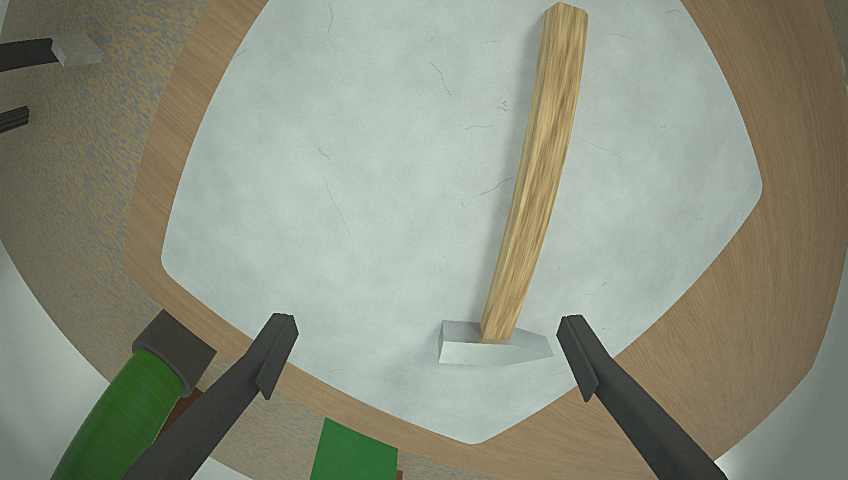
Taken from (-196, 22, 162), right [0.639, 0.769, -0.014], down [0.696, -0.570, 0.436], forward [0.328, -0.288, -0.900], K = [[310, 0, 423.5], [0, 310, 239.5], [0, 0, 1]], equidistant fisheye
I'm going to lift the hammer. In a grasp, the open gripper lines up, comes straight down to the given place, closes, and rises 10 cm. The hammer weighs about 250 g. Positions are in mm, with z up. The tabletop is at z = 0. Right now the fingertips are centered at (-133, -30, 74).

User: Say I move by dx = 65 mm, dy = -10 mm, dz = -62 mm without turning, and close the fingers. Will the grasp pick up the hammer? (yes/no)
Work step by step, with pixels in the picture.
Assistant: Open fingertips: (397, 329) and (553, 326)
Their height above the table: 12 mm
Way in: clear.
The fingers overlap it by 9 mm from their tips.
Width at the pads: 45 mm
Once gripped, the pads press on it about 5° from head-on.
Weight: about 250 g
Center of mass: (493, 327), 12 mm horizontally from the middle of where it's gripped
The pads can hold that.
Answer: yes

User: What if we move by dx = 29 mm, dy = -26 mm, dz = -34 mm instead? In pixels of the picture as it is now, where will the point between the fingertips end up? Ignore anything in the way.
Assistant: (424, 340)

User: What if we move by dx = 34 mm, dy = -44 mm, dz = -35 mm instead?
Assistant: (405, 357)
